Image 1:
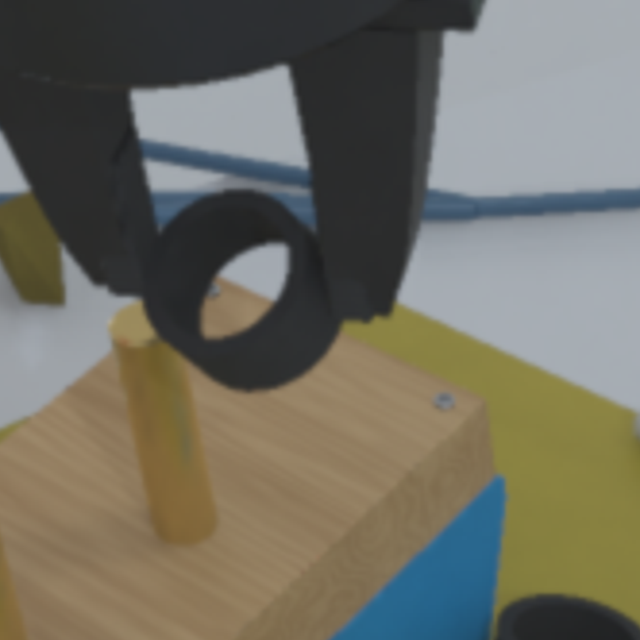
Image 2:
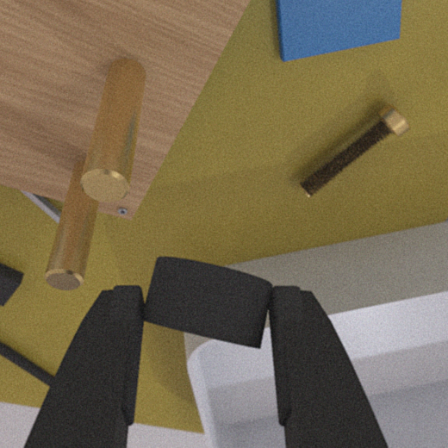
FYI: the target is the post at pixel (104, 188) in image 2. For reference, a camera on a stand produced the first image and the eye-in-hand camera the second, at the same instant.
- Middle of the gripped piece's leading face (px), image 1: (264, 309)
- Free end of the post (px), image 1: (142, 320)
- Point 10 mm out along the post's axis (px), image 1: (132, 277)
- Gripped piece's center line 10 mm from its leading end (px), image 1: (236, 284)
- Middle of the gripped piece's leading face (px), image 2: (214, 271)
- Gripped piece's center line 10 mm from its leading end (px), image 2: (205, 311)
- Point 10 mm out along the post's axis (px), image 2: (98, 219)
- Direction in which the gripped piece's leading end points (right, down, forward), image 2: [0.23, -0.94, 0.26]
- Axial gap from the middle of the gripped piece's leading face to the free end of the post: 16.7 mm
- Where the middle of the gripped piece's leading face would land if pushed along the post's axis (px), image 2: (213, 218)
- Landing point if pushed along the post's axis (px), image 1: (278, 385)
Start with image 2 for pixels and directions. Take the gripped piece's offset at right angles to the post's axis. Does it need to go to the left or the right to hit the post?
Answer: left
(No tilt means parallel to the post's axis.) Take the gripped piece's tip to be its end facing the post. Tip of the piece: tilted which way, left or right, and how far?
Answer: 10° to the right
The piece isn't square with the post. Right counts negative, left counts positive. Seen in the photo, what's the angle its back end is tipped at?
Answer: 10°
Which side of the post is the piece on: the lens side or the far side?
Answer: the far side
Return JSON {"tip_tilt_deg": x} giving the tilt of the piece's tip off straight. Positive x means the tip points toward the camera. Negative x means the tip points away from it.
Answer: {"tip_tilt_deg": 28}
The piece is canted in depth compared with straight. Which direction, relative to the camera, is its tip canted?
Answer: Toward the camera
